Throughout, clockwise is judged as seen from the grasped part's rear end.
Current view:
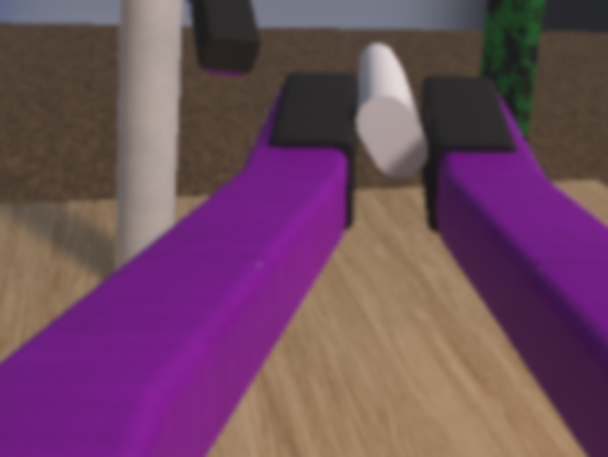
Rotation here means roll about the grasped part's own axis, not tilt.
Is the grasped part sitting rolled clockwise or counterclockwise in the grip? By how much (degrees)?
Counterclockwise, 31°
